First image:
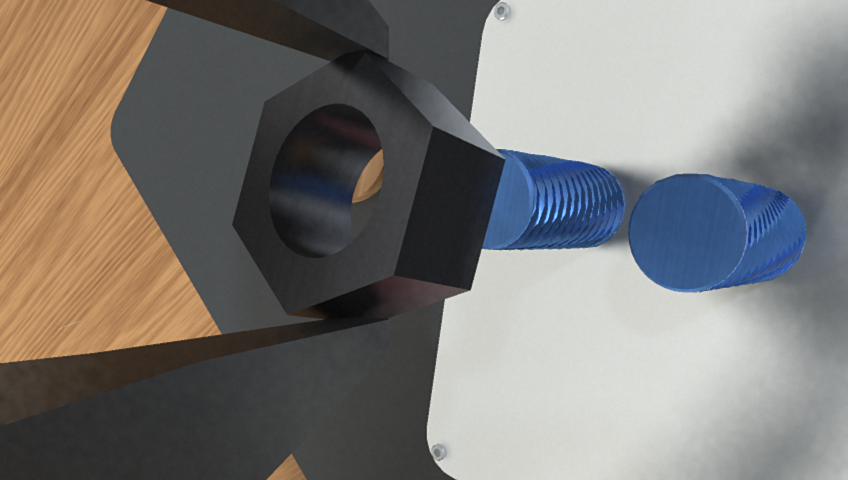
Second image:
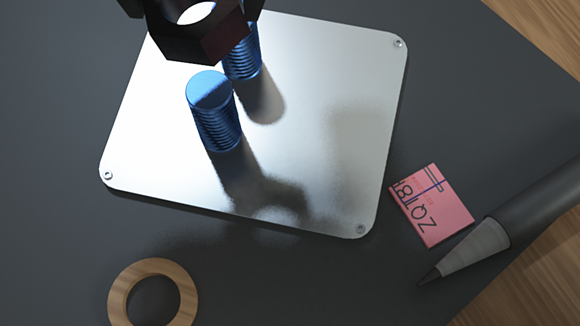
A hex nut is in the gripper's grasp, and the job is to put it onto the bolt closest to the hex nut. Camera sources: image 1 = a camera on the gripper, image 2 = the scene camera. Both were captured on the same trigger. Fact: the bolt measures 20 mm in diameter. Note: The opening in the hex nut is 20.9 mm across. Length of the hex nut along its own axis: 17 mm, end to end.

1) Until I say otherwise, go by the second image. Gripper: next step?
Swing the hex nut's back end 9 degrees to the right and 3 degrees toward the viewer, pivoting on its leading end. Move the hex nut 4 mm to the left and 6 mm toward the viewer. Then guide it straight on.
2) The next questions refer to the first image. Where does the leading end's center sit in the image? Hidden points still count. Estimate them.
(402, 205)
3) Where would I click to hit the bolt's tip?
(487, 199)
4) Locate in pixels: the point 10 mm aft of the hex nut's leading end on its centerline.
(358, 191)
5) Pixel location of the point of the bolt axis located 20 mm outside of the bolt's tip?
(423, 195)
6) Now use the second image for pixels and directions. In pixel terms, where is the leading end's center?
(203, 26)
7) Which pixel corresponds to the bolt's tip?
(208, 89)
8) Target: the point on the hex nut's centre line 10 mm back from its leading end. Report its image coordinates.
(194, 10)
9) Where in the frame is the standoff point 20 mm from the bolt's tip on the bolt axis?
(201, 63)
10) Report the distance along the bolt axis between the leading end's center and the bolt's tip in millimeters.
34 mm
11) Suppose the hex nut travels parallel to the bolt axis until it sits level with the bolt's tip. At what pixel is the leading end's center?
(215, 74)
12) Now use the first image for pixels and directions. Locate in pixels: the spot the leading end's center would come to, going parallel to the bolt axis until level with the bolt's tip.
(520, 210)
